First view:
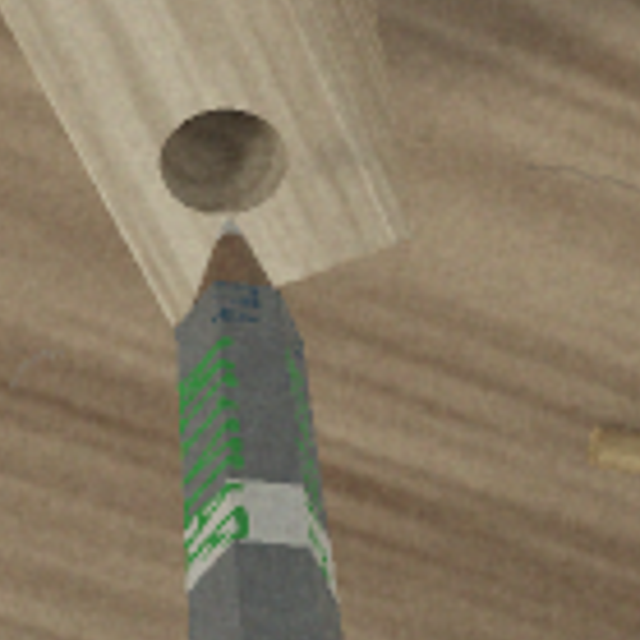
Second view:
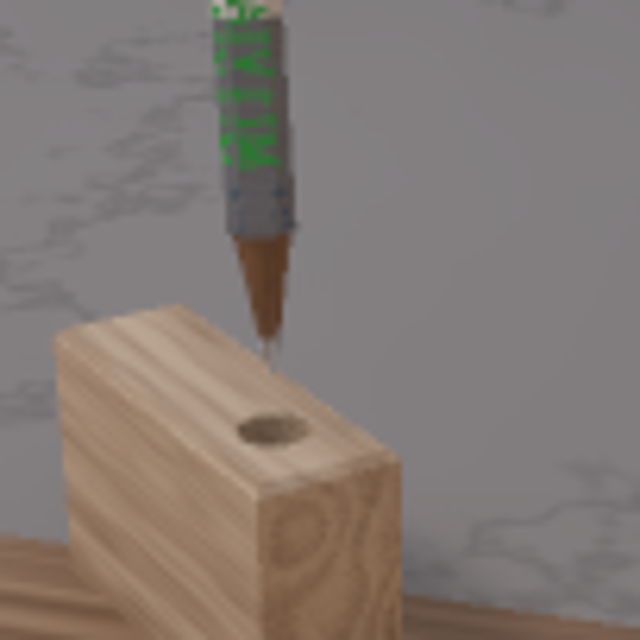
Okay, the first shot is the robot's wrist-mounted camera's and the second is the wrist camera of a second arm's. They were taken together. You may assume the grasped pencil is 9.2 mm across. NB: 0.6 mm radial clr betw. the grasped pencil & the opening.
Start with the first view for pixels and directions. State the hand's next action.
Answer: Tilt the grasped pencil's back end 11.8° away from the viewer, pivoting on its leading end. Then slide it straight in.
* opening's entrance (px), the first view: (223, 162)
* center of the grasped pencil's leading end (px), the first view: (229, 223)
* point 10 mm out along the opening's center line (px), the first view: (230, 238)
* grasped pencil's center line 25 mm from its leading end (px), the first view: (242, 374)
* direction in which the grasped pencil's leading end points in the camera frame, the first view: [-0.02, -0.54, 0.84]
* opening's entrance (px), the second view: (273, 430)
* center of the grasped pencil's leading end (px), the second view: (271, 372)
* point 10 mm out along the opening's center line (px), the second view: (271, 362)
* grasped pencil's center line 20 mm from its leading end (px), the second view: (261, 223)
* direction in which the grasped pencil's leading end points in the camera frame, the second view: [0.03, 0.96, 0.27]
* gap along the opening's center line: 8.4 mm
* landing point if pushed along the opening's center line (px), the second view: (273, 429)
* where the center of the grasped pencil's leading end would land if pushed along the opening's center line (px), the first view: (223, 160)
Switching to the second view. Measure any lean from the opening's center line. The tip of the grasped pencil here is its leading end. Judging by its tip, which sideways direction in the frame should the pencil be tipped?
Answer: Left
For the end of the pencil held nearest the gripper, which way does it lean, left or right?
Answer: left
